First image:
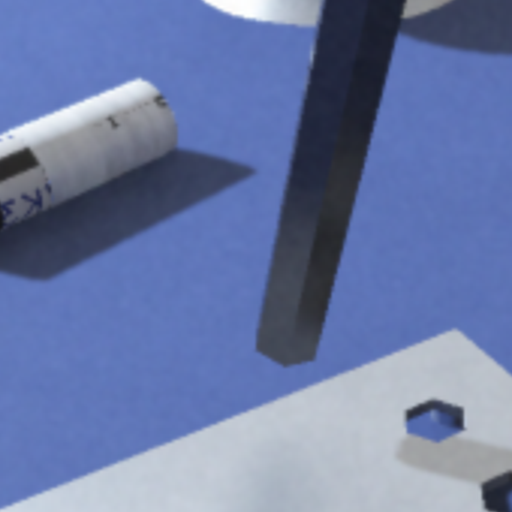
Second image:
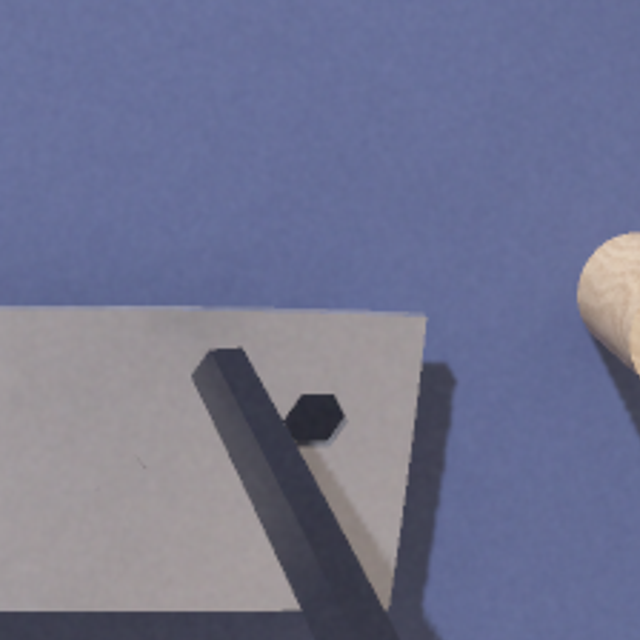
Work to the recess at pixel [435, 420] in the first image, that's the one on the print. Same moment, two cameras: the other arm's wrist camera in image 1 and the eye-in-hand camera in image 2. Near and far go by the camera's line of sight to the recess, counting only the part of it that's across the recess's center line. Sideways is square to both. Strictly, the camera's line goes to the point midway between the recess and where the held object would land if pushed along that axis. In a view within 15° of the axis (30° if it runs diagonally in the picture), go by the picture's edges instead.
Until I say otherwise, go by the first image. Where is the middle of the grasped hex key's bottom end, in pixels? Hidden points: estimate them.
(285, 347)
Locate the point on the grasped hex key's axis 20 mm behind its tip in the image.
(313, 219)
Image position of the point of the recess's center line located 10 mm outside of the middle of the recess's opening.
(433, 360)
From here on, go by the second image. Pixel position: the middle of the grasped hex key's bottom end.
(222, 371)
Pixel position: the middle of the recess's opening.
(315, 421)
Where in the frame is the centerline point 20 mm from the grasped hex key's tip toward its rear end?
(270, 465)
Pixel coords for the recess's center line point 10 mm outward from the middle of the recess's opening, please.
(329, 449)
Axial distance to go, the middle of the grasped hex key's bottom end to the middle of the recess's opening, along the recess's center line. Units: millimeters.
11.5 mm
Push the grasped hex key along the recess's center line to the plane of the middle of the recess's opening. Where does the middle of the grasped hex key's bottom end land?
(212, 341)
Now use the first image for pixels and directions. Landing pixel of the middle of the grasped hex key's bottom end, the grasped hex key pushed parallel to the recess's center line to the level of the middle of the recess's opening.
(294, 415)
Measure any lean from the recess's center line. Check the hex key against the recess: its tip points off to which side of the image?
Left
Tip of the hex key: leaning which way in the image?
Left
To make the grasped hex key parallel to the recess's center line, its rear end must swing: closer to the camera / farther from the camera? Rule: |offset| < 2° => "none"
Farther
